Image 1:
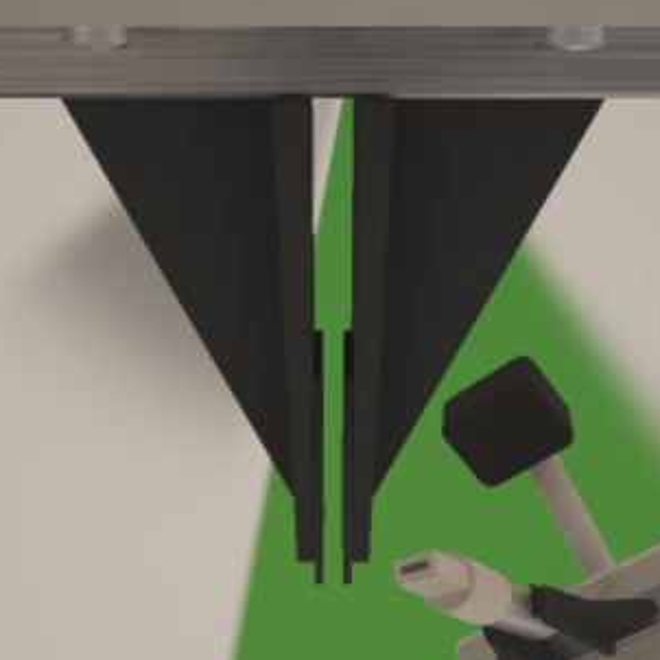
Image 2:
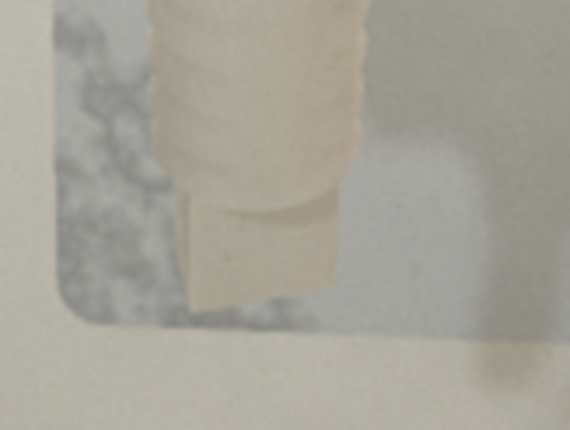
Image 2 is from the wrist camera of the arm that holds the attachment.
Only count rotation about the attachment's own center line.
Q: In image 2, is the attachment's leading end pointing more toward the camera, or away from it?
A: Away
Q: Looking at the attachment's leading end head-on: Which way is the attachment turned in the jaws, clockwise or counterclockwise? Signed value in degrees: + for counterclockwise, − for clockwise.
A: -12.9
